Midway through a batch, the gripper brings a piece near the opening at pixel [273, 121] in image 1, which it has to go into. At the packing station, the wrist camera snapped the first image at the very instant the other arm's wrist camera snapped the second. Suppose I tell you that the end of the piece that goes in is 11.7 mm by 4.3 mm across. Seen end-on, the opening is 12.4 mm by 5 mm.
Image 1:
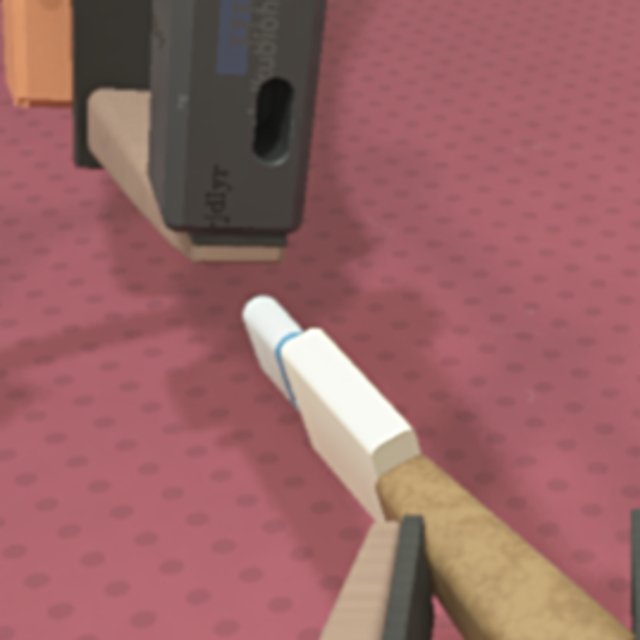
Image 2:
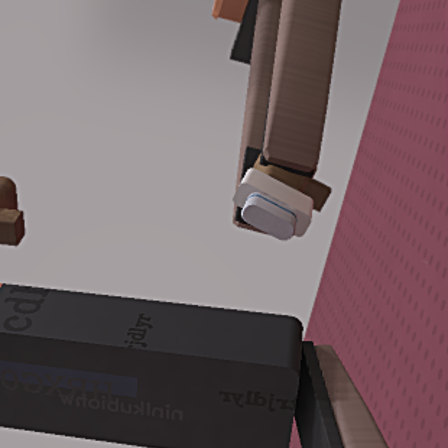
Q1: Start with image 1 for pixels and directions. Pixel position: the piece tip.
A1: (267, 333)

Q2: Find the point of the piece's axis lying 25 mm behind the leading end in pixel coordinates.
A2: (372, 453)

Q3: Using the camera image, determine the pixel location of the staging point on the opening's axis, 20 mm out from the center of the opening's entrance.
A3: (308, 188)

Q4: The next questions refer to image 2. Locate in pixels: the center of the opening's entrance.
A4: (190, 363)

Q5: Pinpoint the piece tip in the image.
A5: (268, 222)

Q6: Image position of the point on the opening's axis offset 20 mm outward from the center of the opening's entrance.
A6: (205, 301)

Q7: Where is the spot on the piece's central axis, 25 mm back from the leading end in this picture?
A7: (275, 198)

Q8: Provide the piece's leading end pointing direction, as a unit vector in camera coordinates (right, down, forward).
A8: [-0.21, 0.36, -0.91]

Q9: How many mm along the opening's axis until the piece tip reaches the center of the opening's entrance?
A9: 38.6 mm

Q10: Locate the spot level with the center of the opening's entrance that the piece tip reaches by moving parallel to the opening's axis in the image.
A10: (250, 330)

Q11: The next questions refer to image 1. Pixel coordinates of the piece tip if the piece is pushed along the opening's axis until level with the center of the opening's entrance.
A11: (206, 186)

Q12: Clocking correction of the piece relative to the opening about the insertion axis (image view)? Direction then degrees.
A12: CW 22.1 deg

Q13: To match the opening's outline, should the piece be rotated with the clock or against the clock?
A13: with

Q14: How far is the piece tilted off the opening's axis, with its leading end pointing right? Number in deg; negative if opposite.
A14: -12.6

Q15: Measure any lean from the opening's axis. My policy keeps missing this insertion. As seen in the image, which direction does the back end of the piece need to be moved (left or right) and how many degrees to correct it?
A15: Left, 12.6 degrees

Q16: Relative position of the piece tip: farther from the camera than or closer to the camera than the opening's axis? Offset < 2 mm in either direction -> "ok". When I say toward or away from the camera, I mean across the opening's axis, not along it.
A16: farther

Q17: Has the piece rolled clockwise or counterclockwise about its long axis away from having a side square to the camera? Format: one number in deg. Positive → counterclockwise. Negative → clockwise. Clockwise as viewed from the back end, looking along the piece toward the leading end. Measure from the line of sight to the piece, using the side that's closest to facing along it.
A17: -16.8

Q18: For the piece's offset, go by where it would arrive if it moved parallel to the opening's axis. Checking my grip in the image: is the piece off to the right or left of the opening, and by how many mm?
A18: Left, 12.1 mm

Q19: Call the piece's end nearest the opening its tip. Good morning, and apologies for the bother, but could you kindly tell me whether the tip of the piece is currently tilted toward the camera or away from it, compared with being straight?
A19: Toward

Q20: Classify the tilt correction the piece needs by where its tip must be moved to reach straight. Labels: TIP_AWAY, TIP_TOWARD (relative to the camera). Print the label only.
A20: TIP_AWAY
